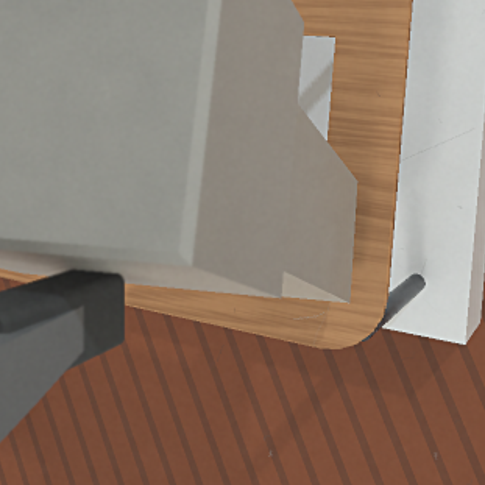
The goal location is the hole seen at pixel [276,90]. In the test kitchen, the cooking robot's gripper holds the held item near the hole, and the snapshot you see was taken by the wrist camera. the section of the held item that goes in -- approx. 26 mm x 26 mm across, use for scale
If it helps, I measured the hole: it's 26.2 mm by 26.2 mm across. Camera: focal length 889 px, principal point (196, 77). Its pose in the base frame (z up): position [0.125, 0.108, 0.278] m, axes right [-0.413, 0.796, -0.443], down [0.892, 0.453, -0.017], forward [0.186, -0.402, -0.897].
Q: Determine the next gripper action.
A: Tilt the held item's tail end 15° toward the bottom of the picture and 10° further from the camera, pivoting on its tip. Roll it 5° clockwise, as seen from its tail end. Shift the held item 33 mm toward the top of the picture. Then guide it straight in.
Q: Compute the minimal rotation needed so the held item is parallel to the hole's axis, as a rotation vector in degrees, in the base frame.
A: [-2, 18, 0]
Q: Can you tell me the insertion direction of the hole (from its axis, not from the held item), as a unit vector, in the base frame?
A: [0.00, 0.00, -1.00]
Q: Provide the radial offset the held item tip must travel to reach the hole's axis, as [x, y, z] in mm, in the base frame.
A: [-25.5, -21.4, 0.0]
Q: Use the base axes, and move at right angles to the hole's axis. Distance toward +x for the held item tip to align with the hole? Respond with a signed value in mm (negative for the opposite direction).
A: -25
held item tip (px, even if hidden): (295, 237)
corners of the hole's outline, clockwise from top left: (229, 30), (335, 37), (326, 153), (220, 140)
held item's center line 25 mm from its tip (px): (267, 218)
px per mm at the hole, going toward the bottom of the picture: 4.3
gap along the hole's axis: 7 mm
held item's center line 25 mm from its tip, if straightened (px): (251, 255)
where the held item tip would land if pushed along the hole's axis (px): (306, 233)
